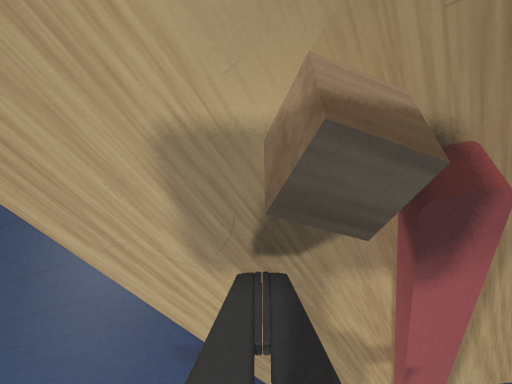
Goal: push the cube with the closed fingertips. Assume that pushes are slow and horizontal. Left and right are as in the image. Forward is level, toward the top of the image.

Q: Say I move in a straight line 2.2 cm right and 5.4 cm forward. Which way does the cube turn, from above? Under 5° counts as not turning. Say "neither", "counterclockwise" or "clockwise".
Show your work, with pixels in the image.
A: The push goes from (262, 278) to (369, 141).
In the image, it goes mostly up.
The center of mass is at (339, 149). Projected to the push's height, it's at (336, 135).
The push's line passes right of the center of mass.
Pushing up, right of the center of mass, turns it counterclockwise.
Answer: counterclockwise

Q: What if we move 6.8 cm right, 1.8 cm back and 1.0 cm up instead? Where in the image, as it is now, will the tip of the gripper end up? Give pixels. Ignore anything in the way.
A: (462, 332)
